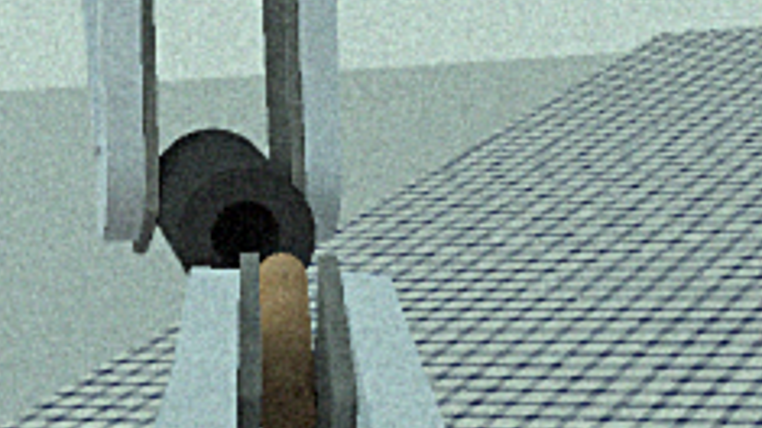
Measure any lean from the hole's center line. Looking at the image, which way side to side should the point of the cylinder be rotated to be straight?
Left
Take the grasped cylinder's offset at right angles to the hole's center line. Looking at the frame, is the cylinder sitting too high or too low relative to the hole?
Too low
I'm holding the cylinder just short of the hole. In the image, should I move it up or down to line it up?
up
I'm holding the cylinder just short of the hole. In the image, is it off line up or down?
down
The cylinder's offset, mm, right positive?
2 mm
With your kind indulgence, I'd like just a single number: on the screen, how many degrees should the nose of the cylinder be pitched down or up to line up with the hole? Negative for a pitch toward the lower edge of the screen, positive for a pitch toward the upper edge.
-2.7°
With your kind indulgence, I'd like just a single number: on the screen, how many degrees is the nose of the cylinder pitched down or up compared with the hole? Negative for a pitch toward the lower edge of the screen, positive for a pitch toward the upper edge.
+2.7°
